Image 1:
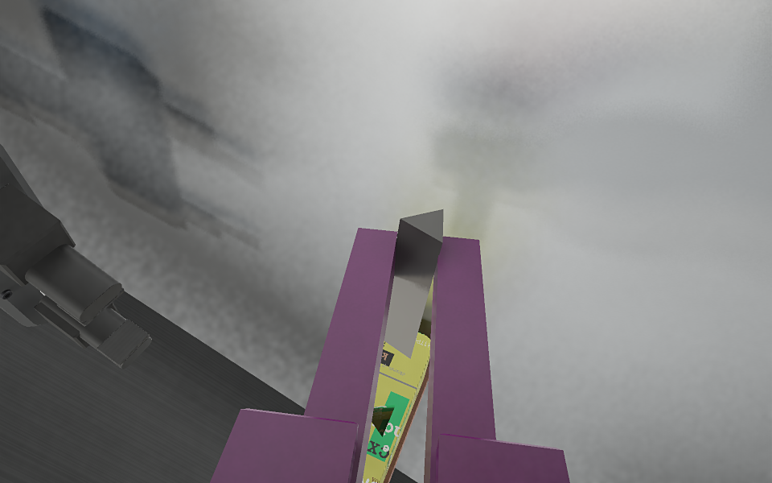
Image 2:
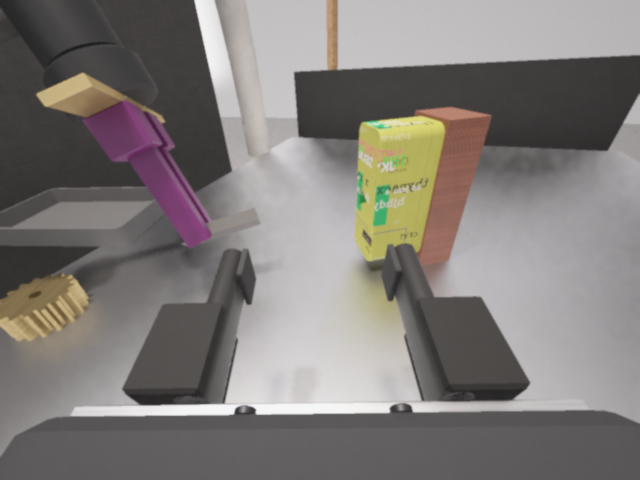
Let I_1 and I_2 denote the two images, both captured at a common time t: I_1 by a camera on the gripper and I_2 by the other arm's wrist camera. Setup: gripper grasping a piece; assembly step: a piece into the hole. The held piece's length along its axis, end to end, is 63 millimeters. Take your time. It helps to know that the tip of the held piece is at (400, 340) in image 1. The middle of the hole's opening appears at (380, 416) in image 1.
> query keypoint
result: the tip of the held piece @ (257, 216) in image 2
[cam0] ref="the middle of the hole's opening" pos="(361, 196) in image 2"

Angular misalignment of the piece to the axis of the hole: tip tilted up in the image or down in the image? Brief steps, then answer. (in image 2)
Tip at (257, 216)
30 mm back along its center line: (223, 228)
If it were straight, that would be at (221, 222)
The difference has a component of 5.8 px down in the image
At about 1.22 px/mm, that's 5.8 / 1.22 = 4.8 mm
Its tail end leans asin(4.8 / 30) = 9° that way, so its tip points up in the image
So: up
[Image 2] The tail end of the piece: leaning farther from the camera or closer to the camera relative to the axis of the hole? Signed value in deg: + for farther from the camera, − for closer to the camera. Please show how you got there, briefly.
If it were straight, the piece would be seen about 91° from end-on
It's seen about 96° from end-on
Its tail end leans 96 - 91 = 5° farther from the camera, so its tip points closer to the camera
So: +5
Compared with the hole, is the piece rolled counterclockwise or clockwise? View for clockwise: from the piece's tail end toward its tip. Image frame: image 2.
counterclockwise
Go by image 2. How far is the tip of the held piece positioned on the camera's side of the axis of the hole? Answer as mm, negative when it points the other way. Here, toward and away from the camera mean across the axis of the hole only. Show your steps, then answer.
Image 2: tip at (257, 216), hole at (361, 196)
Image 1: tip at (400, 340), hole at (380, 416)
Let g be the gap along the axis, d the offset away from image 2's camera, and s the offset downward in image 2
s ≈ 3.6 mm
In image 2 it looks 86.0 mm out along the axis: 0.93 g + 0.36 d = 86.0
In image 1 it looks 5.2 mm across the axis (right is positive): 0.99 d - 0.17 s = 5.2
Solving: g = 90.2 mm, d = 5.9 mm
So: -5.9
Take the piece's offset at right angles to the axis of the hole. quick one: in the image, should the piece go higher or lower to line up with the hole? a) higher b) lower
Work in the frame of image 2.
a
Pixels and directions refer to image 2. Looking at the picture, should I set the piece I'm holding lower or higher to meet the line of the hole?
higher
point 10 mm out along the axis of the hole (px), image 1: (380, 410)
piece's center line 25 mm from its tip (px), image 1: (410, 301)
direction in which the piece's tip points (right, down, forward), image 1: [-0.11, 0.70, 0.70]
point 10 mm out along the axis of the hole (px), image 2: (350, 198)
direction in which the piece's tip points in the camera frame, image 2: [0.95, -0.31, 0.05]
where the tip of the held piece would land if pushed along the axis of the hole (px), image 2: (360, 201)
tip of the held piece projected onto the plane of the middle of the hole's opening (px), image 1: (390, 409)
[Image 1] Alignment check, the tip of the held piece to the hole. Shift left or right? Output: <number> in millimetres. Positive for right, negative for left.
-5.1
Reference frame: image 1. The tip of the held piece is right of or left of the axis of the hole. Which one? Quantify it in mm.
5.1 mm right
